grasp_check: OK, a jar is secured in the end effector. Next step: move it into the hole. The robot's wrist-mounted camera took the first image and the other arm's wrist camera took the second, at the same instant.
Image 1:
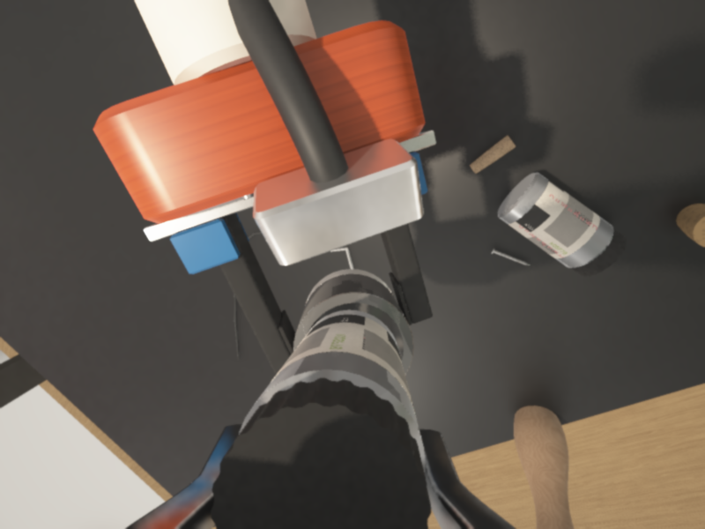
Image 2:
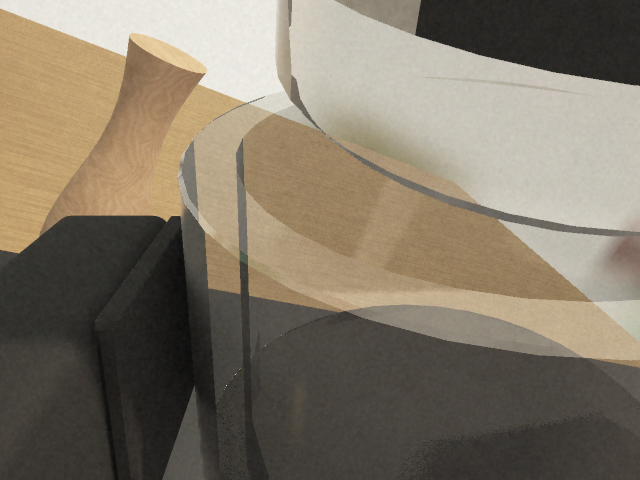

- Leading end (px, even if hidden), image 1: [350, 357]
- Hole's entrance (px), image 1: [354, 350]
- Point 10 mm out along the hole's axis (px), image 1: [355, 360]
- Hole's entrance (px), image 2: [489, 157]
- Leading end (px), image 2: [525, 92]
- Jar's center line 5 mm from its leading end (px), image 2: [540, 40]
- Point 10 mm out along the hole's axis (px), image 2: [507, 54]
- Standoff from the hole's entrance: 6.7 mm
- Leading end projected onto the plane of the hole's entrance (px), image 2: [512, 159]
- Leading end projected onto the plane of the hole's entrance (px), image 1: [350, 351]

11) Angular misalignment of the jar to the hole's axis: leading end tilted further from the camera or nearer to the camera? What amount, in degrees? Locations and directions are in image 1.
9° further

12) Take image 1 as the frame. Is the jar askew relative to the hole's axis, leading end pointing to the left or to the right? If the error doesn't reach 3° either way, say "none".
Right

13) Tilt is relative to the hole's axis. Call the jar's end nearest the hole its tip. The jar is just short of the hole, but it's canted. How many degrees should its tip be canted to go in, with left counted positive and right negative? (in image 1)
+5°

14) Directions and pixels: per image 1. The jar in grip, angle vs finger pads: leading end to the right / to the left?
Right

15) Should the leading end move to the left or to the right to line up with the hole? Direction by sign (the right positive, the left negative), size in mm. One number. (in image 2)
-2.2

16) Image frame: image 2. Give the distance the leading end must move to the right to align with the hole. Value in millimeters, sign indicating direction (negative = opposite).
-2.2
